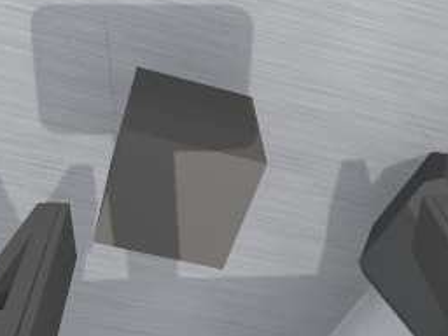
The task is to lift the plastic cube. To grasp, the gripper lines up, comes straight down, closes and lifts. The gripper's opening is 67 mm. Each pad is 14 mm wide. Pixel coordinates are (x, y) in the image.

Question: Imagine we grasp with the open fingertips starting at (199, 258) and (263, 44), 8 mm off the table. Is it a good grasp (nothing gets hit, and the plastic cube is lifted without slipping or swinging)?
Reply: Yes.
